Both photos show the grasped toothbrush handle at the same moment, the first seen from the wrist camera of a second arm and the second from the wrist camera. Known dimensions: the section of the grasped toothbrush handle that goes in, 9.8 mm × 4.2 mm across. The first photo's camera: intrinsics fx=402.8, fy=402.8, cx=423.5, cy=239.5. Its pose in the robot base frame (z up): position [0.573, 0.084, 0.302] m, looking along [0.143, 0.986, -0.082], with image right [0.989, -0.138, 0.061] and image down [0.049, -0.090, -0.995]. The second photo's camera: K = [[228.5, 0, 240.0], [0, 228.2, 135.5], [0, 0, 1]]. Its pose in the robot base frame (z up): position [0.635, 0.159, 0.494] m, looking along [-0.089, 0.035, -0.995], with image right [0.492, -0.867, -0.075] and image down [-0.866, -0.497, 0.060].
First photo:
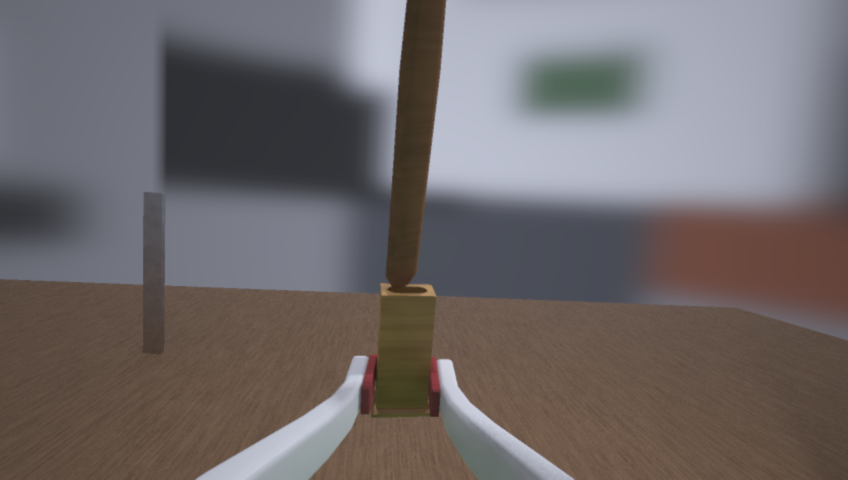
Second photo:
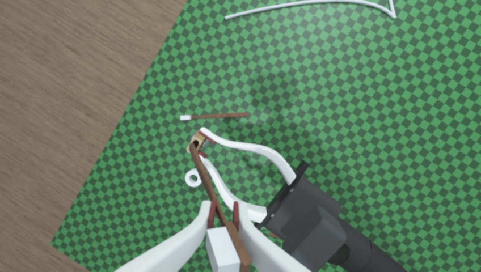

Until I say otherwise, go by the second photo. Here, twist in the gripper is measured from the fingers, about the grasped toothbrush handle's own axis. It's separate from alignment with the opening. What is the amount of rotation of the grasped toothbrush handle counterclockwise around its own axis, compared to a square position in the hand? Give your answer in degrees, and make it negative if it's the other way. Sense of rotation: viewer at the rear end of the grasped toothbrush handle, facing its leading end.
-2
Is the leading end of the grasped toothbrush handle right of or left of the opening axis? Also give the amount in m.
left, 0.0031 m
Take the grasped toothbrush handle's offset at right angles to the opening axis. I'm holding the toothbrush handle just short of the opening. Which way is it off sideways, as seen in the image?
Left.
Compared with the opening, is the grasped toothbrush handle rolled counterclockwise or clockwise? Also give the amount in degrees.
counterclockwise, 25 deg
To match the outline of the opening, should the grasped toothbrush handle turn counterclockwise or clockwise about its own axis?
clockwise
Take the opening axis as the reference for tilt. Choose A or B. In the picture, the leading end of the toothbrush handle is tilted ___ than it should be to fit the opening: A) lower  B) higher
B
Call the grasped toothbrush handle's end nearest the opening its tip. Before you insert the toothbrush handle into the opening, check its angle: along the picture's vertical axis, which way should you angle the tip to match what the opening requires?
Down
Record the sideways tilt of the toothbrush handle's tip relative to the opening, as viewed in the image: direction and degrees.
Left, 18°
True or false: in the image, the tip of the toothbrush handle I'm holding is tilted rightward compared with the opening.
False
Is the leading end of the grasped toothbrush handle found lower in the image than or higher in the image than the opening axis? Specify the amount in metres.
lower, 0.0005 m
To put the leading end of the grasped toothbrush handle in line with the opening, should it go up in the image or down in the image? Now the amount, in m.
up, 0.0005 m
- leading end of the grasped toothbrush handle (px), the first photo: (400, 284)
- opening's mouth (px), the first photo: (407, 289)
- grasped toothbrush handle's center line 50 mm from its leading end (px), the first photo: (415, 117)
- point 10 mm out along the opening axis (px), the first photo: (409, 257)
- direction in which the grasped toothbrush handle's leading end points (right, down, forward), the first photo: [-0.10, 0.83, 0.54]
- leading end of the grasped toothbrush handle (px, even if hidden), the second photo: (191, 146)
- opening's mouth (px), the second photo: (194, 145)
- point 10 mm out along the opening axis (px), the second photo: (192, 147)
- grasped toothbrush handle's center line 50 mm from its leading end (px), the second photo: (200, 168)
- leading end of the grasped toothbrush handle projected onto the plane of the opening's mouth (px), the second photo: (191, 146)
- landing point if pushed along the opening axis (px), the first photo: (400, 286)
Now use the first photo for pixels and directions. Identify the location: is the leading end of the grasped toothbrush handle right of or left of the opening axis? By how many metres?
left, 0.0022 m
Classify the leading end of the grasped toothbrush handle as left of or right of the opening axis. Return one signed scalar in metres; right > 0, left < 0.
-0.0022
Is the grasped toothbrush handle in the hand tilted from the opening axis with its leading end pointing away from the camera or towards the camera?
away
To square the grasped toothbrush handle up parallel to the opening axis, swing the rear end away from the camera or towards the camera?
away
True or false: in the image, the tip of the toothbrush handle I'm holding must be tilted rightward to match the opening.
True
